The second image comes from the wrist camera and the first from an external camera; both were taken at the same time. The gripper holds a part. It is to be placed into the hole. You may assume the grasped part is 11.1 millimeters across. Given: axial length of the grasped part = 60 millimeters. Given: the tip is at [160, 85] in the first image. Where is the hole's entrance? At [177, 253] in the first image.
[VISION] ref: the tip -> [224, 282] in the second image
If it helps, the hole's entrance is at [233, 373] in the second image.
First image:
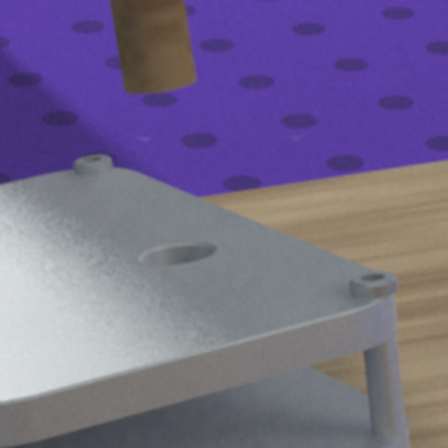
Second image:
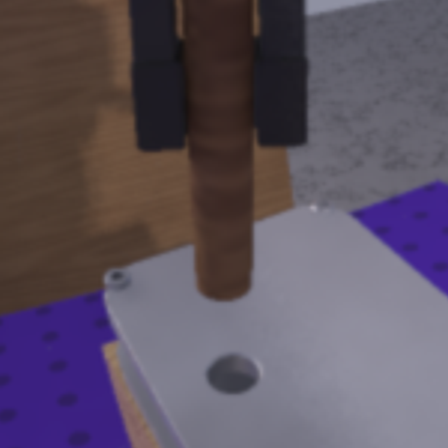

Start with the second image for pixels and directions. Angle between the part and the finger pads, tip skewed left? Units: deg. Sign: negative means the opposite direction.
0

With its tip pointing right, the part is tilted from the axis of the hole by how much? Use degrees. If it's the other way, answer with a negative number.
-2
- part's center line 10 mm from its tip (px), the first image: [150, 20]
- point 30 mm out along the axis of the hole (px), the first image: [152, 64]
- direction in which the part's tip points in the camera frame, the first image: [0.15, 0.94, 0.31]
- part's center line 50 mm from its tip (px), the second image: [218, 42]
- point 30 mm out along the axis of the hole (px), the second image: [227, 272]
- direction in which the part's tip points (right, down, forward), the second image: [0.03, 0.91, 0.41]
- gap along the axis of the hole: 26.9 mm
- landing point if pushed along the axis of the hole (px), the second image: [229, 370]
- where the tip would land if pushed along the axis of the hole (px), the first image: [182, 254]
